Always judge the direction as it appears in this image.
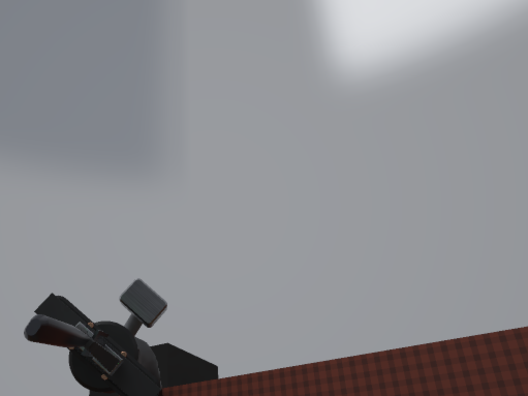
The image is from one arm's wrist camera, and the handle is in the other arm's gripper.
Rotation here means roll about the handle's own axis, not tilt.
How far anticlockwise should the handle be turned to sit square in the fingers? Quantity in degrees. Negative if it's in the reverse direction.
-8
